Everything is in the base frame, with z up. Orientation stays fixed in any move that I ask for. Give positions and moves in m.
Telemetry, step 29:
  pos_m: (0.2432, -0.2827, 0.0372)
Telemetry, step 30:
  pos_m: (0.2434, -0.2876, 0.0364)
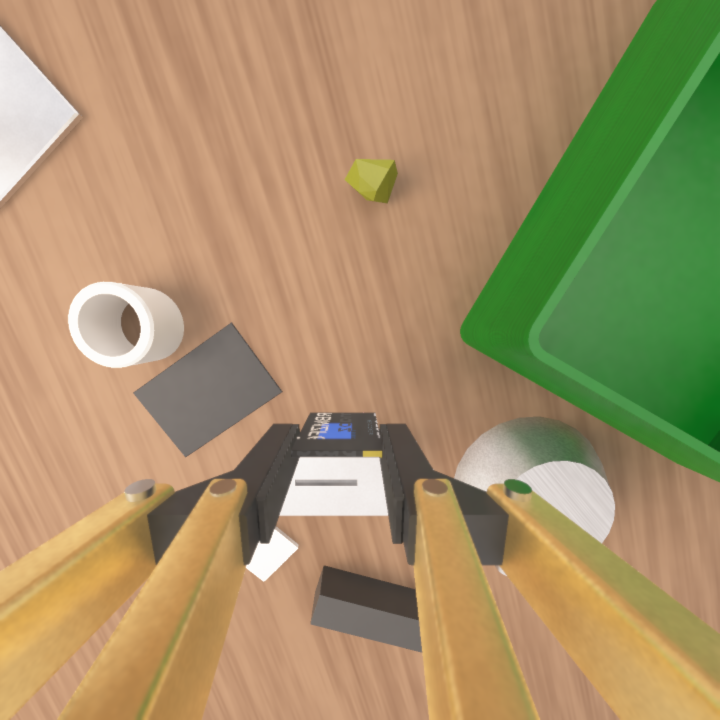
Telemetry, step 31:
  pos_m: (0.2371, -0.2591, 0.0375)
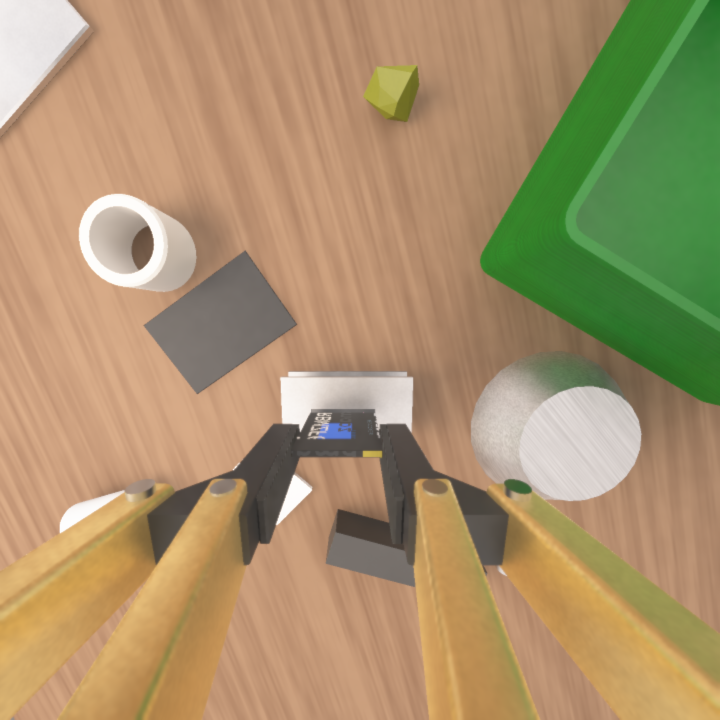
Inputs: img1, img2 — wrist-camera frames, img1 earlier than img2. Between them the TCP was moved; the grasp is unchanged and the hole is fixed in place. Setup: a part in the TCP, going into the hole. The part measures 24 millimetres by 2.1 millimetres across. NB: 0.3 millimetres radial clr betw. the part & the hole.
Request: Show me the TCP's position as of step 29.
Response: (0.2432, -0.2827, 0.0372)

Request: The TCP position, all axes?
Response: (0.2371, -0.2591, 0.0375)

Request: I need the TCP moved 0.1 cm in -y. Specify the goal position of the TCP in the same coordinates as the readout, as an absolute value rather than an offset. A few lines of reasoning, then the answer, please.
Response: Now at (0.2371, -0.2591, 0.0375)
Move by (0.0000, -0.0010, 0.0000)
x: 0.2371 + 0.0000 = 0.2371
y: -0.2591 - 0.0010 = -0.2601
z: 0.0375 + 0.0000 = 0.0375
Answer: (0.2371, -0.2601, 0.0375)
